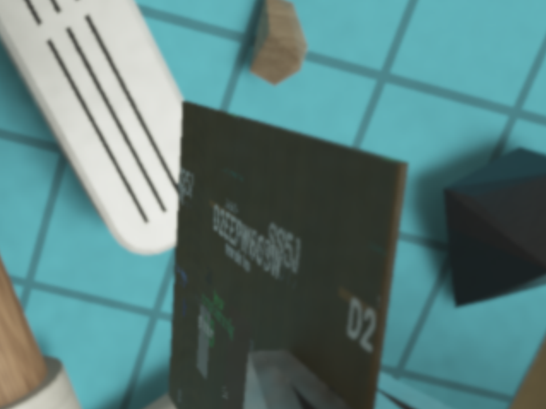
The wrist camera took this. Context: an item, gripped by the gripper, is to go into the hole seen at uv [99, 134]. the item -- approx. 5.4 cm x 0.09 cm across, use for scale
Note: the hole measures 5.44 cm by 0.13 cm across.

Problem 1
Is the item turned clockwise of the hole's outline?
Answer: Yes.
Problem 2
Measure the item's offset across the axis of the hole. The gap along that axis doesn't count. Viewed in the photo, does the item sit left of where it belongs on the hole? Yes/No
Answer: No
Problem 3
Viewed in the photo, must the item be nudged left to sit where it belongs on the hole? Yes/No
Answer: Yes
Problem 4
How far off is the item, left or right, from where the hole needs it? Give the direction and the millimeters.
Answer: 3 mm right
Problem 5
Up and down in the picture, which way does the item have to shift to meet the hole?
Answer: Up
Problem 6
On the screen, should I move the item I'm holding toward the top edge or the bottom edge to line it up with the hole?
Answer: top
